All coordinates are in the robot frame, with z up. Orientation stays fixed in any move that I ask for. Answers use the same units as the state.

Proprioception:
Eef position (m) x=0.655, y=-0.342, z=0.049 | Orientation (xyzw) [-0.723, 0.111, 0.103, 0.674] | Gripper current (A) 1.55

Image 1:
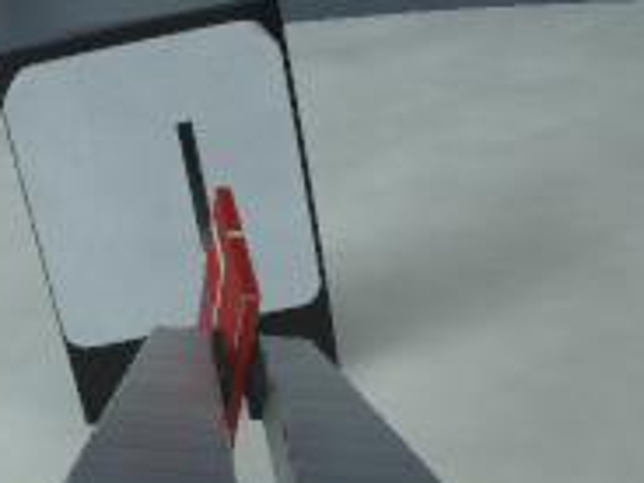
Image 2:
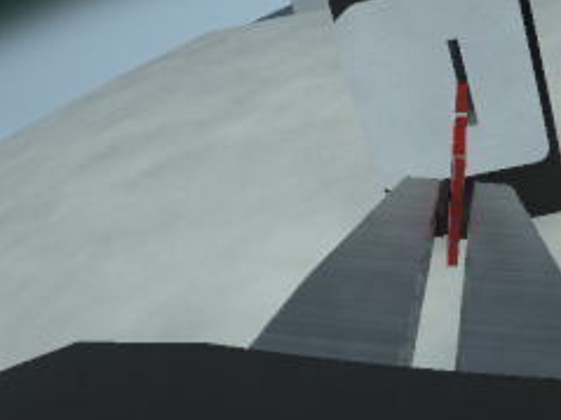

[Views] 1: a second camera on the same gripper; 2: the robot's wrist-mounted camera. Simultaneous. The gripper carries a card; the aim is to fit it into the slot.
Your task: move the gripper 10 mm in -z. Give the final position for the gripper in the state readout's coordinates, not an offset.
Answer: x=0.655, y=-0.342, z=0.039
